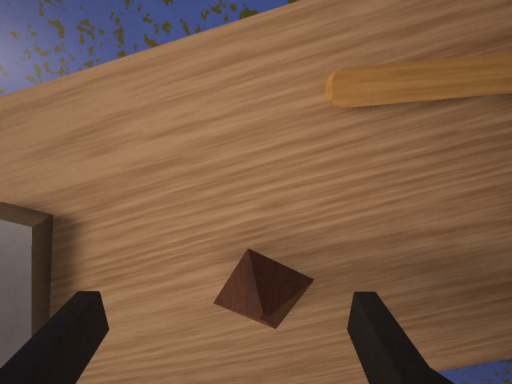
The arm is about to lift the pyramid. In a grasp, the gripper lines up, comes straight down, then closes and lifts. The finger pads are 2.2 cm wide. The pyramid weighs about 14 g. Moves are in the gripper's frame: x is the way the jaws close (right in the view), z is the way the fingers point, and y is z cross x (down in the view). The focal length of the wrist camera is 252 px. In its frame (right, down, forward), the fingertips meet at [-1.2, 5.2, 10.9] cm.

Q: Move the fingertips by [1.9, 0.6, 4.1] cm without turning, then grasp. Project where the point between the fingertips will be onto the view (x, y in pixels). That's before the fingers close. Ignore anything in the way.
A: [266, 265]

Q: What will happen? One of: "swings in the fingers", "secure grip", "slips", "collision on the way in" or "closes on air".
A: closes on air
